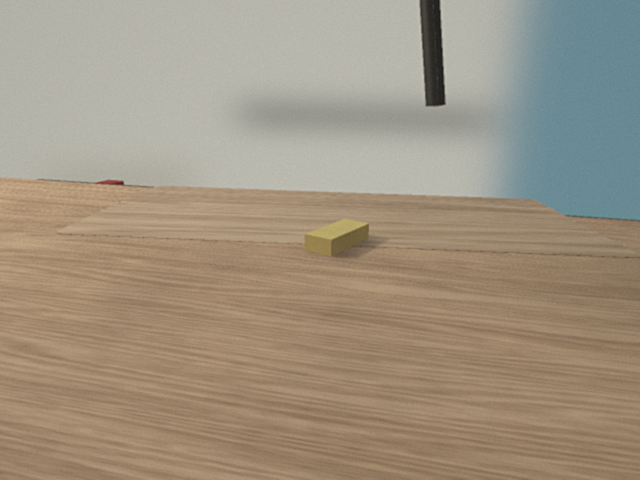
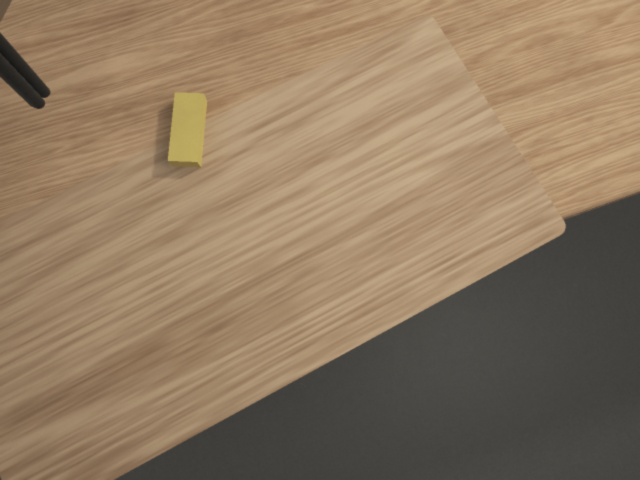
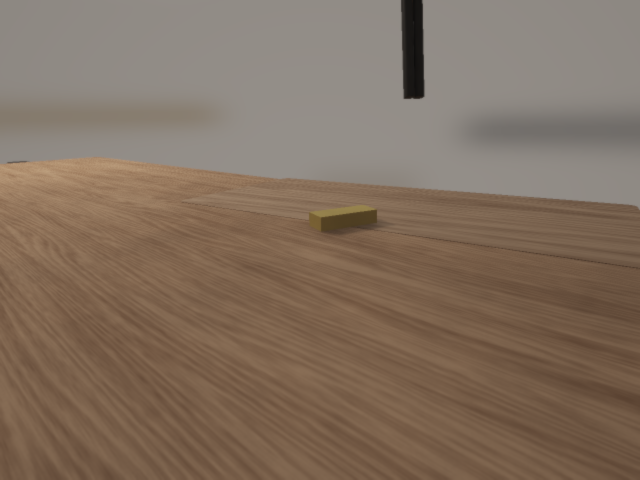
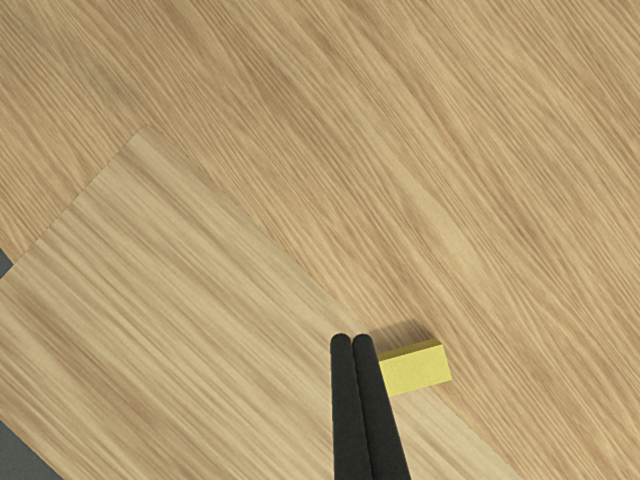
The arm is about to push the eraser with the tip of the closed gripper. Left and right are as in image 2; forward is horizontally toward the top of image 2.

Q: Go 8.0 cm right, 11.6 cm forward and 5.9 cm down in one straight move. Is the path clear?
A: Yes
